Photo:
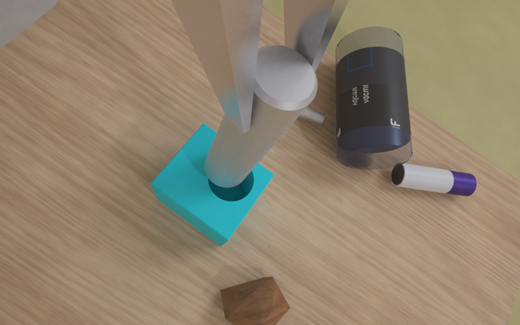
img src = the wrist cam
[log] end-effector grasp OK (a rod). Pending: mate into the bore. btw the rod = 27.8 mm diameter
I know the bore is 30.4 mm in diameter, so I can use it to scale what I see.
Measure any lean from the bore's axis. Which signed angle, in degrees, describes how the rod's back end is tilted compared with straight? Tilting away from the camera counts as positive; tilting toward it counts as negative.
+4°

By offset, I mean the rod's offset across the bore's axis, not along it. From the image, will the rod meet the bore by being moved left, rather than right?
No

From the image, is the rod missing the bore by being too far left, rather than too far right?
Yes

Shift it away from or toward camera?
Toward

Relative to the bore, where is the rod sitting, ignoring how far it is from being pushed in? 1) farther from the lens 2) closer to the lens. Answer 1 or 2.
1
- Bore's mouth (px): (231, 178)
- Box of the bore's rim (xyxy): [208, 156, 253, 201]
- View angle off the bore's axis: 16 deg
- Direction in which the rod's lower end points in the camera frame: [-0.29, 0.34, 0.89]
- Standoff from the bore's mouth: 7.8 mm
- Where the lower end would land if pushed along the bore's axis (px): (224, 170)
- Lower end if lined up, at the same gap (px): (232, 175)
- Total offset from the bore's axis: 6.9 mm
